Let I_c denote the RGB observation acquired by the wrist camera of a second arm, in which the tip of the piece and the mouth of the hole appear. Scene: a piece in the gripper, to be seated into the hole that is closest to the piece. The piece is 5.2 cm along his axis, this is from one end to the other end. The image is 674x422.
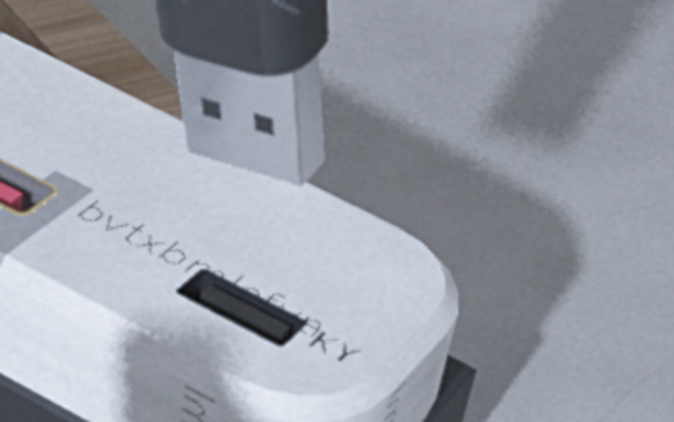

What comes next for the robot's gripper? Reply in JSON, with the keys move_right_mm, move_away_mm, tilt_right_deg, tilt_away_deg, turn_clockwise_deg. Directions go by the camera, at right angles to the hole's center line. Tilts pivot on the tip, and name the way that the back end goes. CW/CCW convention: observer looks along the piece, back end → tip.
{"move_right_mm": 0.5, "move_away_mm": 0.5, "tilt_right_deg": 11, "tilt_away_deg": 2, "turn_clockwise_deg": 3}

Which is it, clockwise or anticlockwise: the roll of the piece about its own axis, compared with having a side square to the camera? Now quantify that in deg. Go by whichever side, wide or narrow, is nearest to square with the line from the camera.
Clockwise, 33 degrees
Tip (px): [255, 157]
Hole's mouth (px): [241, 307]
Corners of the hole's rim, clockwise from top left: [172, 292], [202, 266], [310, 321], [282, 348]
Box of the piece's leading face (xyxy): [186, 127, 326, 189]
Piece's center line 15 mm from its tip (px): [241, 6]
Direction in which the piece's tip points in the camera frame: [0.02, 0.64, 0.77]
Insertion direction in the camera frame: [-0.17, 0.65, 0.74]
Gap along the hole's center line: 18 mm
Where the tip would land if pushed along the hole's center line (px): [235, 309]
